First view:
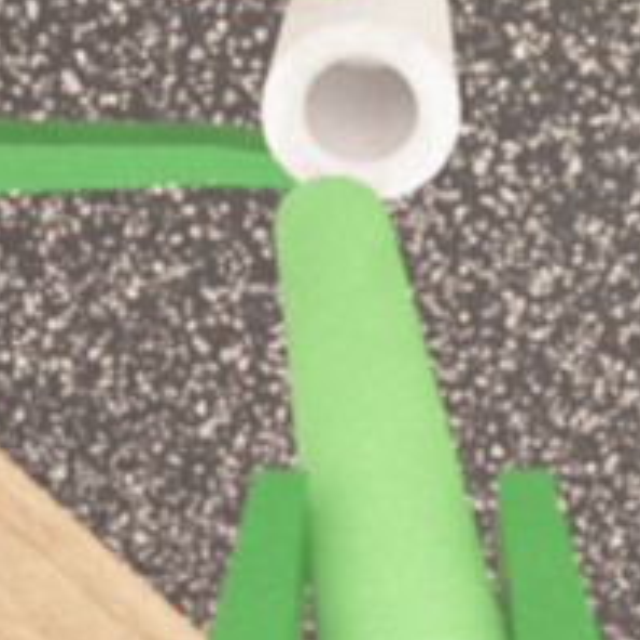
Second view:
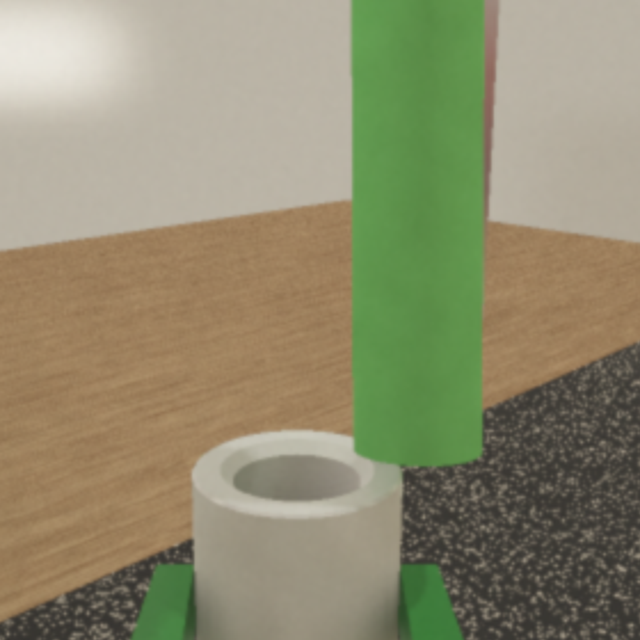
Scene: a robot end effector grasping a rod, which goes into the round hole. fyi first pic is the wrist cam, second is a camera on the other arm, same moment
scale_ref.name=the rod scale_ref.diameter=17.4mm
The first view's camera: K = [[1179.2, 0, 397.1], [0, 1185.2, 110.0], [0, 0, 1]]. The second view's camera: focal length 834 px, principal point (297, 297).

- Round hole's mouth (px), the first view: (360, 116)
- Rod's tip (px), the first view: (331, 223)
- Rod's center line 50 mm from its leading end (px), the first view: (371, 435)
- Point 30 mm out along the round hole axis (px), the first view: (353, 212)
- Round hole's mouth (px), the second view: (297, 467)
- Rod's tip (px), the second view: (416, 449)
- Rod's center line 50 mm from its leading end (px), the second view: (417, 76)
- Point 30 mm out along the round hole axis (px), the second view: (297, 258)
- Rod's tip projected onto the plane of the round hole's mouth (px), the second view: (415, 479)
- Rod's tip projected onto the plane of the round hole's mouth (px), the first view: (333, 210)
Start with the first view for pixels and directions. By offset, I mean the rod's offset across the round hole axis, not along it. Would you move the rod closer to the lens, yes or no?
Yes
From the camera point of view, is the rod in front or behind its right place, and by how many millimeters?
Behind, 16.5 mm
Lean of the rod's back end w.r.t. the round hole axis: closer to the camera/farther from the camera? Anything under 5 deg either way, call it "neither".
neither
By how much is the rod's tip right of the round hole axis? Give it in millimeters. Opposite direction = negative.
-2.9
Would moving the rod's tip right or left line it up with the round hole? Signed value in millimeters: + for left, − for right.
-2.9
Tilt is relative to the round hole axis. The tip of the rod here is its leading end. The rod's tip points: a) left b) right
a
